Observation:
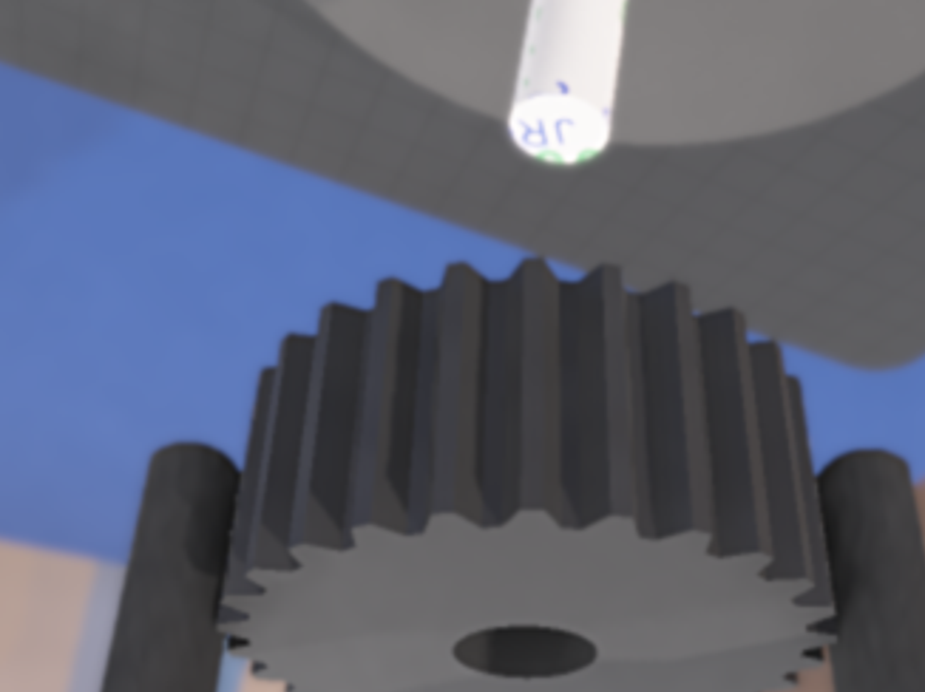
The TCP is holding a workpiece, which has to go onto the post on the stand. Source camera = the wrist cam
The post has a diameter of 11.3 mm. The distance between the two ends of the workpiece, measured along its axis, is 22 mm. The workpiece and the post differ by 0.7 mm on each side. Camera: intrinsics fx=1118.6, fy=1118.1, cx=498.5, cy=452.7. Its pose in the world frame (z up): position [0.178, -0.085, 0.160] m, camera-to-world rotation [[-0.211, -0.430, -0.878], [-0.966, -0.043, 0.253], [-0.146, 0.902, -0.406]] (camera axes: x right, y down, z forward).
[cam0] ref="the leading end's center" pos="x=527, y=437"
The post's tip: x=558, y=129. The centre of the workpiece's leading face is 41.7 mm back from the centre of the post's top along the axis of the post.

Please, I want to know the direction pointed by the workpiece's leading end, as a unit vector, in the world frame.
[-0.09, 0.15, -0.98]

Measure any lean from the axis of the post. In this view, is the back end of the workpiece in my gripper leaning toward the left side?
No

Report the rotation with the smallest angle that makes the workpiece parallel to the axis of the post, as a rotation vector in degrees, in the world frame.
[-9, -5, 0]

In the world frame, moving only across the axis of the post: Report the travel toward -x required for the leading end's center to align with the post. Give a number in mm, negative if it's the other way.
3.6

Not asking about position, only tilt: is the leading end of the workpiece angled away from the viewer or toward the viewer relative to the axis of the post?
Away

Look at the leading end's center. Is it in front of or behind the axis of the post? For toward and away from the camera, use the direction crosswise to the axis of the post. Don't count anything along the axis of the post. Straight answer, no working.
In front

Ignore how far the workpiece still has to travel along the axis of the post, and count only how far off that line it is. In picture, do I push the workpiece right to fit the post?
No

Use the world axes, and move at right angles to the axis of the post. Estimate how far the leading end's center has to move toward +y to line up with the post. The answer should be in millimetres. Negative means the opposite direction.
2.7

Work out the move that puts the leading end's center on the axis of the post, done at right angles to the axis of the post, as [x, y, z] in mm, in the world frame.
[-3.6, 2.7, 0.0]

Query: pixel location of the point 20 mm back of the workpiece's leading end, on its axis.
x=525, y=628

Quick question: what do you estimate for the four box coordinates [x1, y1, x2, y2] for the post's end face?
[510, 95, 607, 161]

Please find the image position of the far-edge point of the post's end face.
x=554, y=160

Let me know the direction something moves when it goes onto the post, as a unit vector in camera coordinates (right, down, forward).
[0.15, -0.90, 0.41]

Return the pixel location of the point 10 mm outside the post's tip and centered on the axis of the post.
x=547, y=199

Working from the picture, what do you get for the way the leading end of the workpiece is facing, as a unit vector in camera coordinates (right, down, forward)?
[0.02, -0.86, 0.52]

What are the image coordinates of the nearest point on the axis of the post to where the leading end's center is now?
x=507, y=452

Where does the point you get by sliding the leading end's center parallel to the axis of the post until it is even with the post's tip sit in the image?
x=577, y=106

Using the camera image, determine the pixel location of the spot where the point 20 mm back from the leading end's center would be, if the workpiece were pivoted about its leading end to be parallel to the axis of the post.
x=496, y=635

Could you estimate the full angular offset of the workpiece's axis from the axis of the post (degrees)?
10°
